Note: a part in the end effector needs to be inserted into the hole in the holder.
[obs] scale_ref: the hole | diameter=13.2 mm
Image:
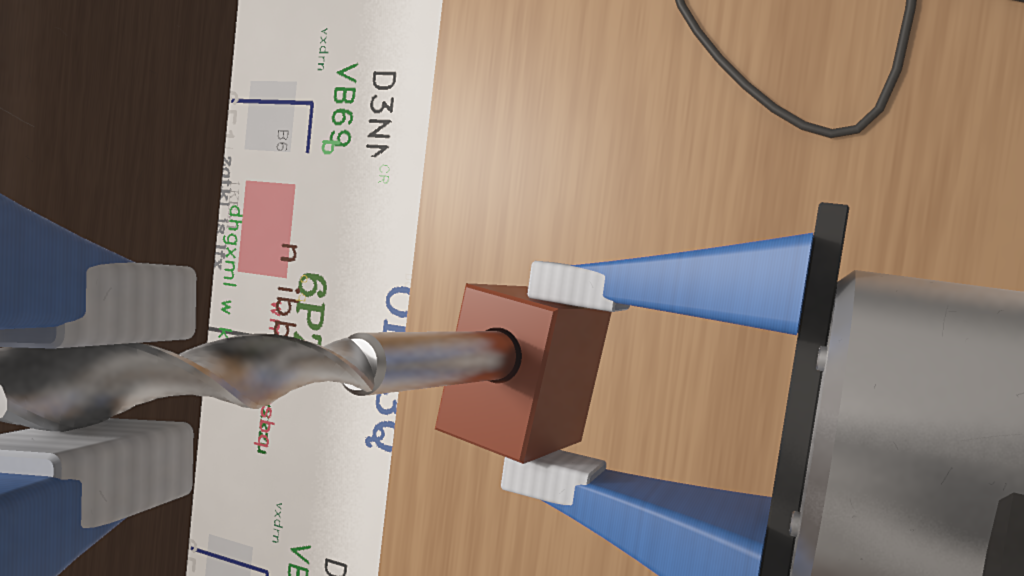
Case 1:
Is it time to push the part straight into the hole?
Yes. It's lined up and straight, so slide it straight in.
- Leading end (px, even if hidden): (496, 355)
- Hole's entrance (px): (496, 355)
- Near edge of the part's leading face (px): (513, 353)
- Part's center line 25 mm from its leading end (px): (437, 359)
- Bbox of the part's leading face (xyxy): [480, 336, 513, 374]
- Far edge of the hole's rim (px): (473, 357)
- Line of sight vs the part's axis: 29°
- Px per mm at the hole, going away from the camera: 3.7
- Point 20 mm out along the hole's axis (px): (450, 360)
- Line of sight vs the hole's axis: 29°
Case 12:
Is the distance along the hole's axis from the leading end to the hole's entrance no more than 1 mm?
Yes
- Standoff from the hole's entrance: 0.3 mm
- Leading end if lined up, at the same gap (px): (496, 355)
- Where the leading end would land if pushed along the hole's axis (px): (497, 355)
